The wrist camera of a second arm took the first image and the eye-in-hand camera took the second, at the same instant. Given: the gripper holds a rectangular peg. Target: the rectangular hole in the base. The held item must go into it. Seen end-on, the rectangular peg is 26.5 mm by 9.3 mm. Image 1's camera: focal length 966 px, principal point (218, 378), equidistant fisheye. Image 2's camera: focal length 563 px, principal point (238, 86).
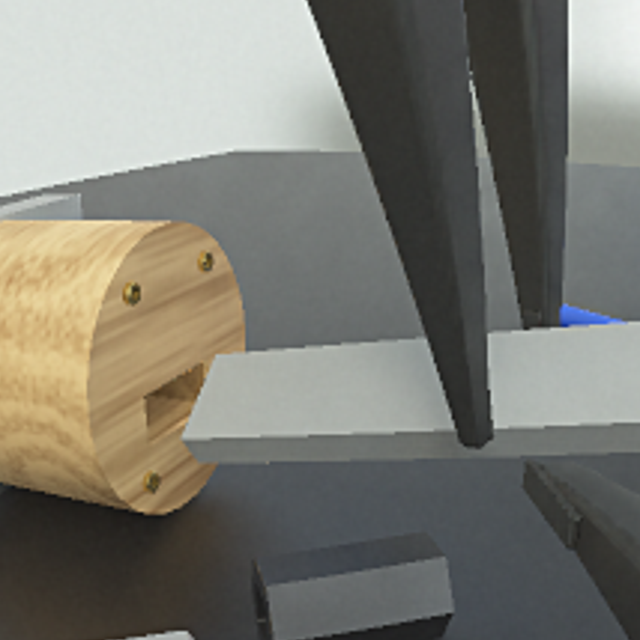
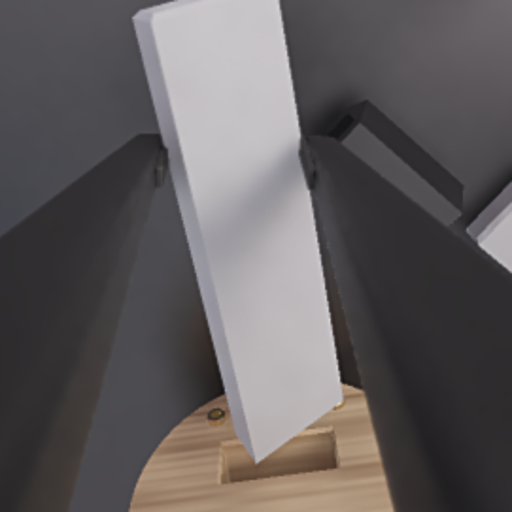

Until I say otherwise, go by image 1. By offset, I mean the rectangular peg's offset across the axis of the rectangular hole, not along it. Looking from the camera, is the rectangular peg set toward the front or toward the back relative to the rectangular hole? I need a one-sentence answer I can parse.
It is set toward the front.
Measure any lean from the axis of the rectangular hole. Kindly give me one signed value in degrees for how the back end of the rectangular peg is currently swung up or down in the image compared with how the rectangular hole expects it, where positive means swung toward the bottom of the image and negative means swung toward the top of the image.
-9°
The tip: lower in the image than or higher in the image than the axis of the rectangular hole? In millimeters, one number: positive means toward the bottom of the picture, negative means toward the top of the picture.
0.9
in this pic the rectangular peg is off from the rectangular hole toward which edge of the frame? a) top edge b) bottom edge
b
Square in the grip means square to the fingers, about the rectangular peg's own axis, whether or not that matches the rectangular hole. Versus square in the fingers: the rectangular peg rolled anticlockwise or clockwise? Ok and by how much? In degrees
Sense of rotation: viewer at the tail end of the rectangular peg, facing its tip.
anticlockwise, 31°
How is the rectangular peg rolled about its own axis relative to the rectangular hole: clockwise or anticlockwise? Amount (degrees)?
anticlockwise, 31°
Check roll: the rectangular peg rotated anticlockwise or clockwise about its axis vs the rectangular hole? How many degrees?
anticlockwise, 31°
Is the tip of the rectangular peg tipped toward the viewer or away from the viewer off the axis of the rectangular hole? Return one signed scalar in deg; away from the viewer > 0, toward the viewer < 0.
4
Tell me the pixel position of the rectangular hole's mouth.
(179, 401)
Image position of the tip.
(203, 408)
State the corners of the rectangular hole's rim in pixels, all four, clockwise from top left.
(146, 398), (206, 361), (210, 403), (150, 443)
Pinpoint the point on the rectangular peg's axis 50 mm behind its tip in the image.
(396, 398)
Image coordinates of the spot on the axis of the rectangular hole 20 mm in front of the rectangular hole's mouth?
(250, 410)
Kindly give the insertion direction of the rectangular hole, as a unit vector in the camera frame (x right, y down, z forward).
[-0.87, -0.10, 0.48]
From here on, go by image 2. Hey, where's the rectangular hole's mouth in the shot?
(277, 454)
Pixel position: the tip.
(291, 421)
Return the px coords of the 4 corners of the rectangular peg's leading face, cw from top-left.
(243, 439), (320, 386), (337, 403), (258, 460)
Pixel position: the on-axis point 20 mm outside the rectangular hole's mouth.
(264, 385)
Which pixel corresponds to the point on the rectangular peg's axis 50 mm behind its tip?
(257, 254)
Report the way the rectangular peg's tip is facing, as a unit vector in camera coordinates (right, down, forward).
[0.18, 0.93, 0.32]
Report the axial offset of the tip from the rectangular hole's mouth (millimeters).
9.9 mm
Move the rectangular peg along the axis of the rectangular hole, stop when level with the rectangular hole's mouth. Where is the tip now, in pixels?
(297, 455)
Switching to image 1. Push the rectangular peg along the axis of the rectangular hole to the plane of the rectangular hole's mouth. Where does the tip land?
(168, 403)
